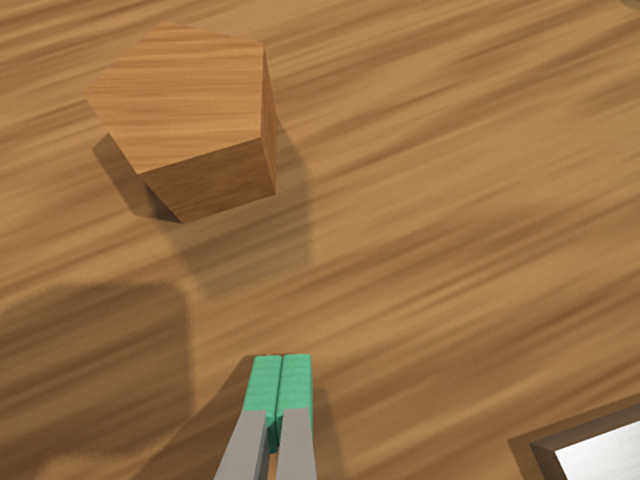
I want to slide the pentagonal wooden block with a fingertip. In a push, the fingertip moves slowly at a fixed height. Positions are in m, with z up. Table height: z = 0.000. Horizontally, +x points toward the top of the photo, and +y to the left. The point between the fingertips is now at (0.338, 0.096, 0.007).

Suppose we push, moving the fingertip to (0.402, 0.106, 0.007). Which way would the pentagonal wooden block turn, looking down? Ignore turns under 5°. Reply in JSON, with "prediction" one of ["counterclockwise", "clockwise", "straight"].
{"prediction": "counterclockwise"}
